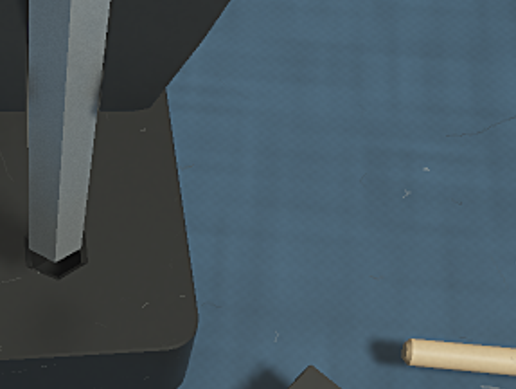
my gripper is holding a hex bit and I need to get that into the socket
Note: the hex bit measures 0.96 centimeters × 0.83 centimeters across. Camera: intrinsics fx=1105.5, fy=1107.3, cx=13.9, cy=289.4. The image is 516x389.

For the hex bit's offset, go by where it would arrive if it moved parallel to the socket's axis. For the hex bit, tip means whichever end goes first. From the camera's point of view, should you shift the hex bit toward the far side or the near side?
The far side
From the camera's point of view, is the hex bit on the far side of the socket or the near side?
The near side
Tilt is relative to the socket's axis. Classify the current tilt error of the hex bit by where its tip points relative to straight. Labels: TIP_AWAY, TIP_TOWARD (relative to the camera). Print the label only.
TIP_AWAY
